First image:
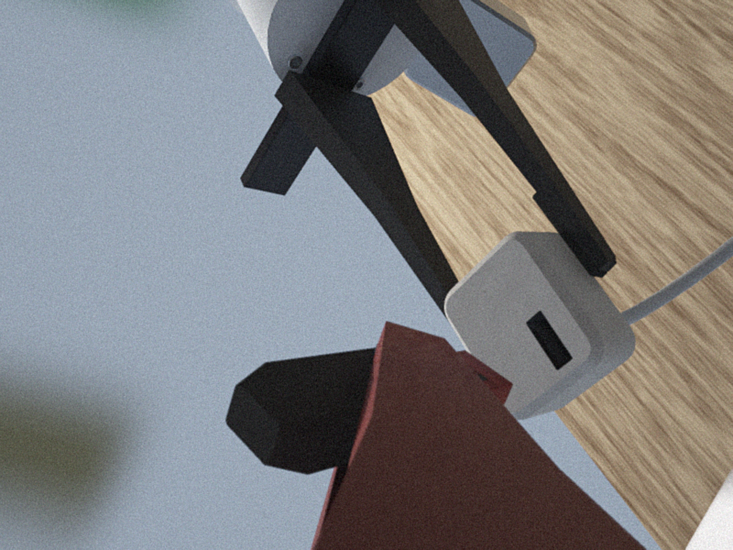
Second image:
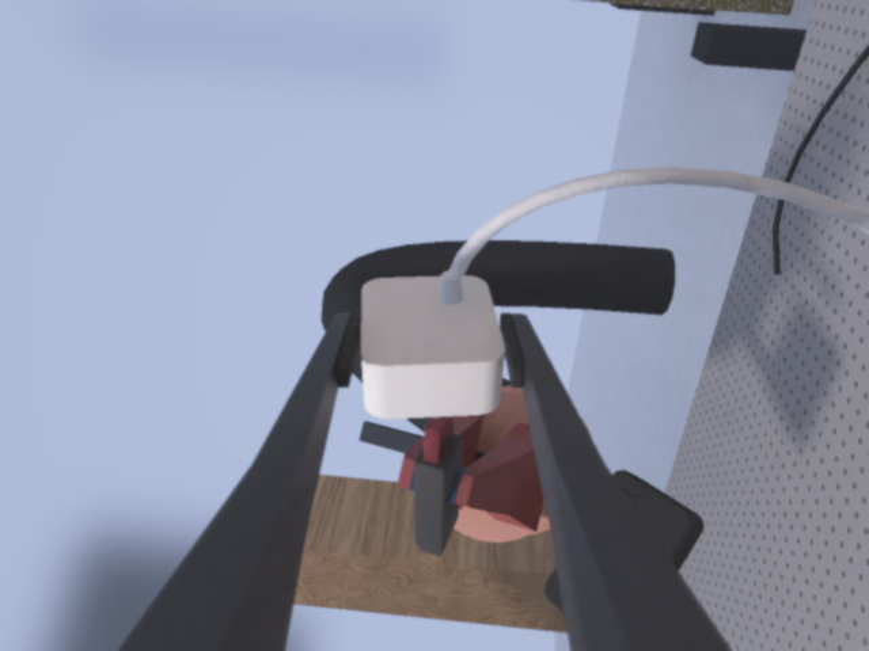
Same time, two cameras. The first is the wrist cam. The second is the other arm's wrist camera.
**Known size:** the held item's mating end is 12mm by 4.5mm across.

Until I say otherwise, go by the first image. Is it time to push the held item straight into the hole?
No. Twist the held item 26 degrees clockwise, as seen from its tail end. Shift the held item 5 mm up in the image and 1 mm farther from the camera. Then slide it straight in.
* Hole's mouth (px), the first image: [548, 340]
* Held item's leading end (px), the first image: [484, 376]
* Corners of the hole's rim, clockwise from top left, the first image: [525, 322], [540, 309], [573, 358], [557, 371]
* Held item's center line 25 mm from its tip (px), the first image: [392, 395]
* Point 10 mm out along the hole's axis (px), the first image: [522, 344]
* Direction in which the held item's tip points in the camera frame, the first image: [0.70, -0.02, 0.71]
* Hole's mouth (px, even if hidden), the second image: [448, 352]
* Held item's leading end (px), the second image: [439, 416]
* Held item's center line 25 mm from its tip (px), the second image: [438, 480]
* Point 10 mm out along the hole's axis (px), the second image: [447, 384]
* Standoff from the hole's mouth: 25 mm
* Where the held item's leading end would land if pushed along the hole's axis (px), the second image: [441, 342]
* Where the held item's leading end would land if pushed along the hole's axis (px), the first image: [556, 361]
